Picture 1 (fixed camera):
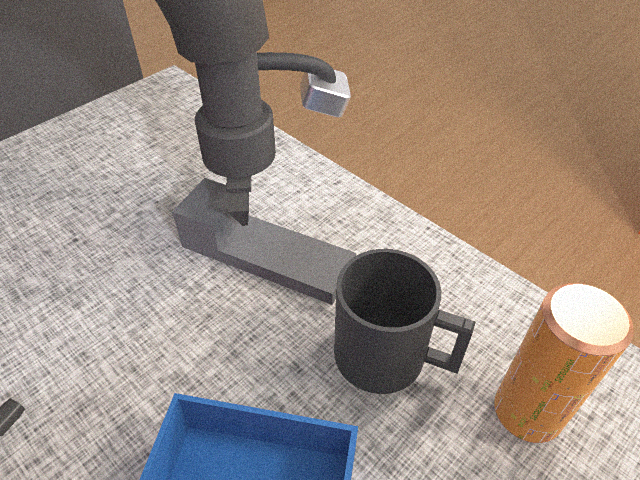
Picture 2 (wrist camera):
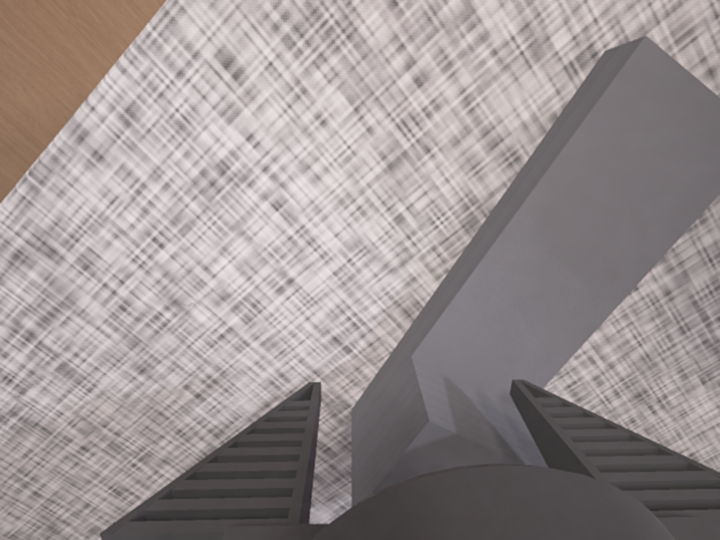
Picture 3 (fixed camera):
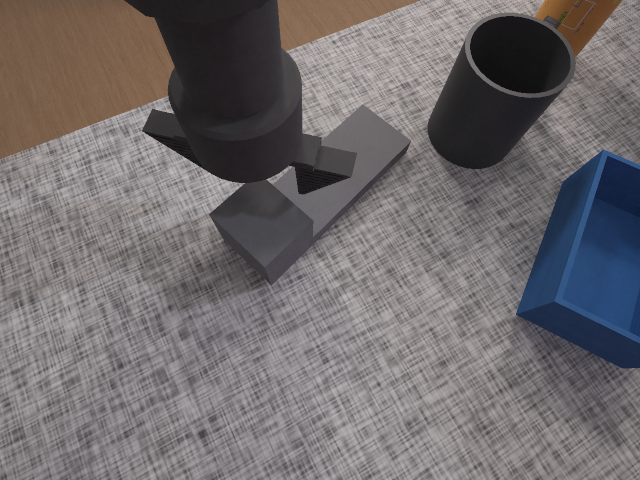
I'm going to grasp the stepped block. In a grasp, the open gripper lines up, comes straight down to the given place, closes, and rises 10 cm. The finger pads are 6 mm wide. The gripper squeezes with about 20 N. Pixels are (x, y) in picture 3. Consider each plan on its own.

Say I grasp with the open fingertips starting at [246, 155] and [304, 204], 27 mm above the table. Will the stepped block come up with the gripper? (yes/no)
no

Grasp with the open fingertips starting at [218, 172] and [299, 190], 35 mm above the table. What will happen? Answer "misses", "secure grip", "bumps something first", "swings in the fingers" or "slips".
slips
